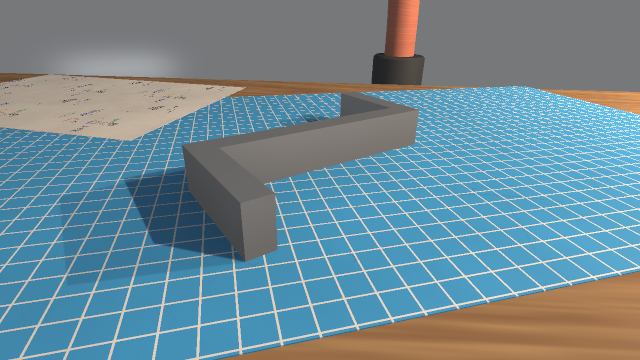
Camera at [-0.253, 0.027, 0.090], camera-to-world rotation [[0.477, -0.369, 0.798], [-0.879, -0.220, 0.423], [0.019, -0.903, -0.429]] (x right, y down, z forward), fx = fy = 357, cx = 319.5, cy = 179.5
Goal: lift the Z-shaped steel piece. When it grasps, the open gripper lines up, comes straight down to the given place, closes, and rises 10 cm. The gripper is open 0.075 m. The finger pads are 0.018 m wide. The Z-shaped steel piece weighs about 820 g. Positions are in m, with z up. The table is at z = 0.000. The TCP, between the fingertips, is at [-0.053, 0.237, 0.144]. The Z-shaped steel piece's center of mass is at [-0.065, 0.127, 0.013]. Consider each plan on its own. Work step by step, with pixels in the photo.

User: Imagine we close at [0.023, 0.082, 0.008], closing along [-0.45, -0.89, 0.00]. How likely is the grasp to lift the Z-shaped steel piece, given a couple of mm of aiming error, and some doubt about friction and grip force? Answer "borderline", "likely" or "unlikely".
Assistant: Open fingertips: [390, 117] and [466, 142]
Their height above the table: 0.008 m
Way in: clear.
Between the pads: nothing. They close 0.008 m to the side of it.
Answer: unlikely

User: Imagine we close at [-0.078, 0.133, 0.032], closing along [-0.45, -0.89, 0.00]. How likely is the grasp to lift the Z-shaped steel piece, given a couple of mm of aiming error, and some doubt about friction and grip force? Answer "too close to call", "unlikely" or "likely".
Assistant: Open fingertips: [270, 105] and [339, 136]
Their height above the table: 0.032 m
Way in: clear.
Between the pads: nothing. They close 0.006 m short of it.
Answer: unlikely

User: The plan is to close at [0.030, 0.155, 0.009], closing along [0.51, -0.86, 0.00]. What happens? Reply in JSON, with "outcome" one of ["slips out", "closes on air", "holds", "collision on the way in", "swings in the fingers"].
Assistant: Open fingertips: [301, 111] and [385, 112]
Their height above the table: 0.009 m
Way in: clear.
The fingers overlap it by 0.017 m from their tips.
Width at the pads: 0.019 m
Once gripped, the pads press on it about 15° from head-on.
Weight: about 820 g
Center of mass: [320, 144], 0.098 m horizontally from the middle of where it's gripped
That's more twist than the pads can resist.
Answer: {"outcome": "swings in the fingers"}
